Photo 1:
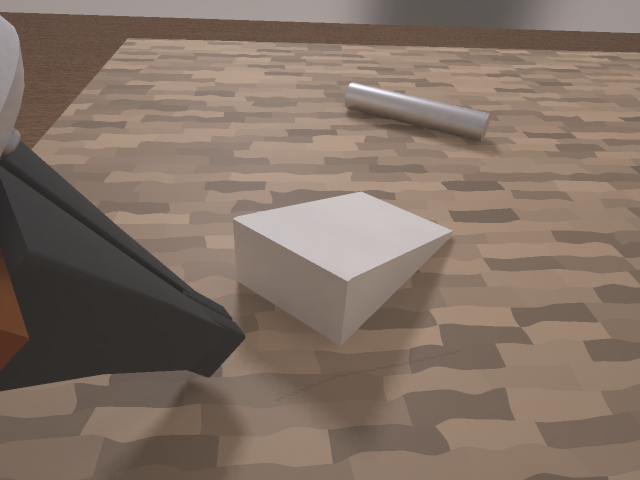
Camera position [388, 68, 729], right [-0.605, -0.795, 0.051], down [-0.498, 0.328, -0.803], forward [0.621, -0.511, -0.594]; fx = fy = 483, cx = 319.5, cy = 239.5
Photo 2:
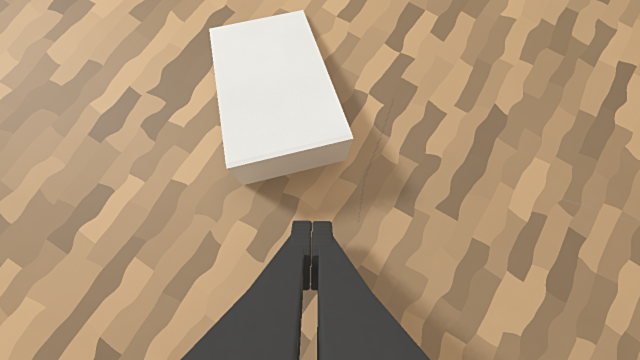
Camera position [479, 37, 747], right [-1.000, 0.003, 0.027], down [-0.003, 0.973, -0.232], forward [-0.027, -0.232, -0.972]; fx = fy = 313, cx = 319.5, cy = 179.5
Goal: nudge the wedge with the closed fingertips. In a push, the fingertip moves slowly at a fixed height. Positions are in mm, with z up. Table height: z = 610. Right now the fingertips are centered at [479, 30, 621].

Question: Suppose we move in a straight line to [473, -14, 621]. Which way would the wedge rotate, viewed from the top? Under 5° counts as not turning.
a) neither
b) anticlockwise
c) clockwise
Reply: b
